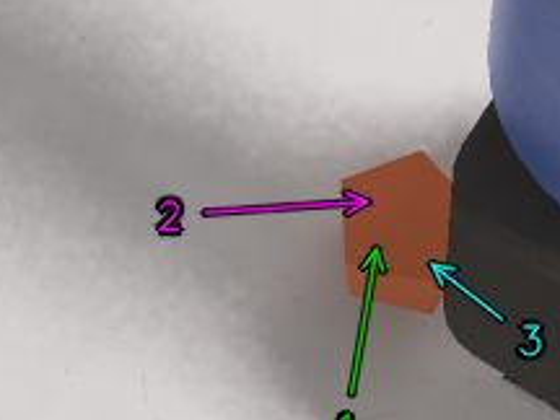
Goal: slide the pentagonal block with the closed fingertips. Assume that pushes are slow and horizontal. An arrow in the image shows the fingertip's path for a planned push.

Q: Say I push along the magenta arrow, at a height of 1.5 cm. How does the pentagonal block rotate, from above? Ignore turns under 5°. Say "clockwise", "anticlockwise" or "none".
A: clockwise

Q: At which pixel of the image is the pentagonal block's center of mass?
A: (404, 234)

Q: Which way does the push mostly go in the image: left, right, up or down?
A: right

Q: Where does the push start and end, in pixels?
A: From (204, 212) to (366, 201)
